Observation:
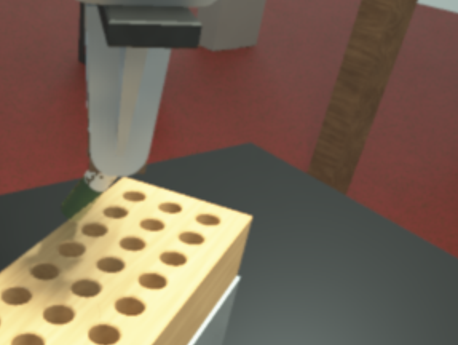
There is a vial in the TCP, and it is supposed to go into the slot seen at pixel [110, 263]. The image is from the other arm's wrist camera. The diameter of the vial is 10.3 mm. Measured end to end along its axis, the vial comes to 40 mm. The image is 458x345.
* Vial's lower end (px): (71, 212)
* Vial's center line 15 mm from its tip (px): (89, 189)
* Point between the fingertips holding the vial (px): (115, 164)
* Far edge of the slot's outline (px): (110, 255)
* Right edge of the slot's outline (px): (124, 264)
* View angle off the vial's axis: 51°
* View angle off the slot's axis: 55°
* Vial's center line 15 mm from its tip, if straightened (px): (72, 180)
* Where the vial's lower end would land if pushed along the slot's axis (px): (70, 221)
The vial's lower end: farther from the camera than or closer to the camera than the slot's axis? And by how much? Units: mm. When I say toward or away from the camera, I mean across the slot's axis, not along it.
29.6 mm farther
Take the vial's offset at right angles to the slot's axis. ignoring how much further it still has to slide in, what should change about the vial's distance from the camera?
make it closer
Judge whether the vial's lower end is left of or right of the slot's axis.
Left
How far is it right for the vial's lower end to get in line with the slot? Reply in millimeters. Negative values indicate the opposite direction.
17.0
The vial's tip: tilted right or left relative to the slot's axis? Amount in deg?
28° left
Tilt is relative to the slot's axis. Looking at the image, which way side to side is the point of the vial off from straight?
Left
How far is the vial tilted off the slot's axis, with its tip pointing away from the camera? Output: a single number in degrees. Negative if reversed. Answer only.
14
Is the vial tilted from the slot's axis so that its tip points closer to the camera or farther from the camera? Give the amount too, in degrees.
14° farther
